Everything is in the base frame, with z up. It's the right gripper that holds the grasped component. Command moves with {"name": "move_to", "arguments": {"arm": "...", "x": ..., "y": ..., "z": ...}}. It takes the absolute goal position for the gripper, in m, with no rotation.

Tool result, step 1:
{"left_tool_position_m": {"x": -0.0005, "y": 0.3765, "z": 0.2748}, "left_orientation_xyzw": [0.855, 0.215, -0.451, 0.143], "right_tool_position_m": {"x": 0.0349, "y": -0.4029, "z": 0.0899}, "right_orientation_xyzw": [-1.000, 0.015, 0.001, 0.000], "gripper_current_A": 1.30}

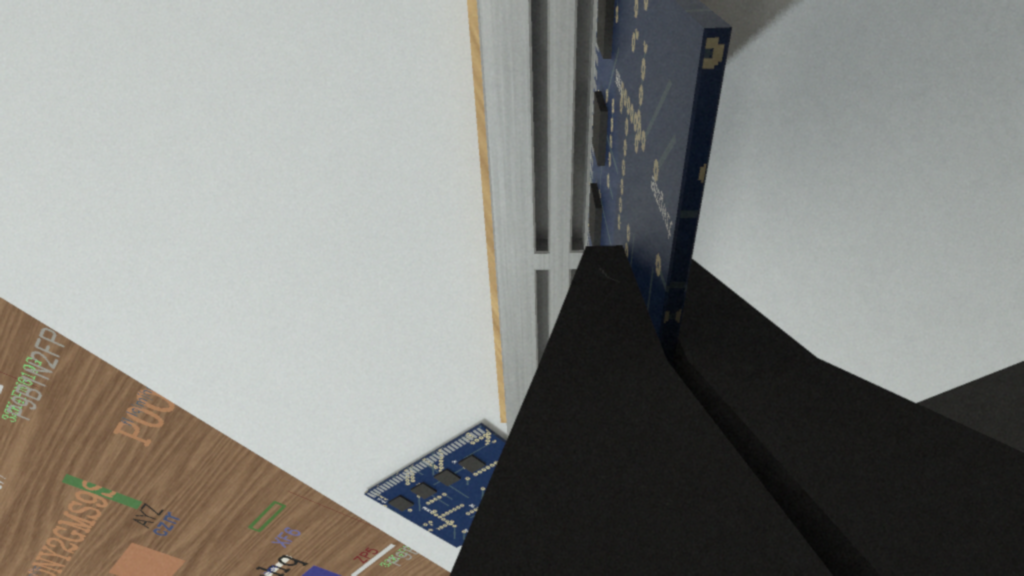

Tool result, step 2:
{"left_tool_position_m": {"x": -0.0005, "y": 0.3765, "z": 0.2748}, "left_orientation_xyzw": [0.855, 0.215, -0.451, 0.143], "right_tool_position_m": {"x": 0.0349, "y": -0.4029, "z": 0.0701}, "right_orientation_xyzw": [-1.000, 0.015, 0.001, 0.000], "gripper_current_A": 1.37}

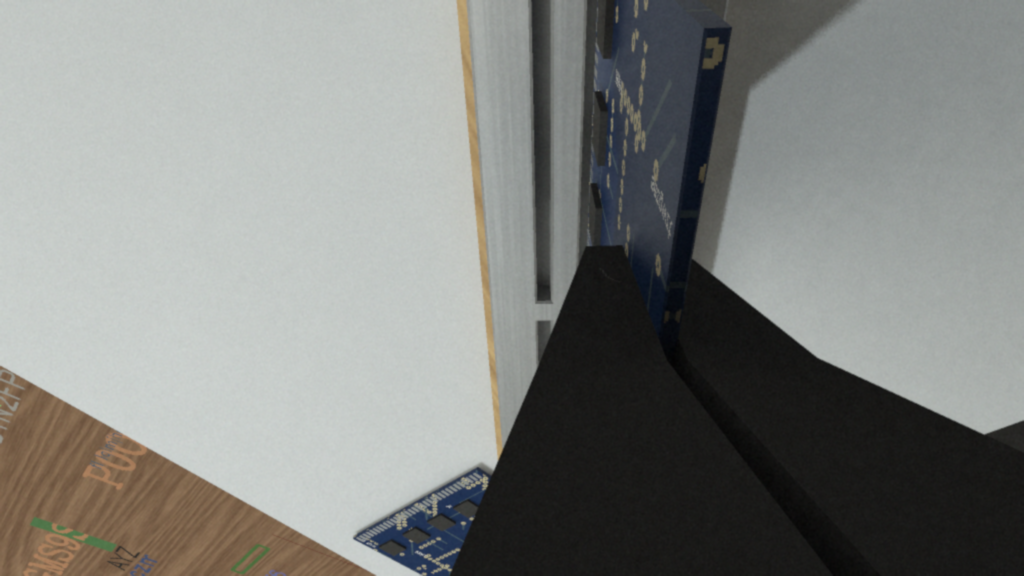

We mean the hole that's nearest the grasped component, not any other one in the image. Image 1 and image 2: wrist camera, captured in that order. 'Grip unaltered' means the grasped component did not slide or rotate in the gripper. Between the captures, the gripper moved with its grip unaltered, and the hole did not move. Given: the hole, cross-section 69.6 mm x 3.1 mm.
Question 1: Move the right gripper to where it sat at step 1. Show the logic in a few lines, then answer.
Now at {"x": 0.0349, "y": -0.4029, "z": 0.0701}
Move by {"x": 0.0000, "y": 0.0000, "z": 0.0198}
x: 0.0349 + 0.0000 = 0.0349
y: -0.4029 + 0.0000 = -0.4029
z: 0.0701 + 0.0198 = 0.0899
Answer: {"name": "move_to", "arguments": {"arm": "right", "x": 0.0349, "y": -0.4029, "z": 0.0899}}
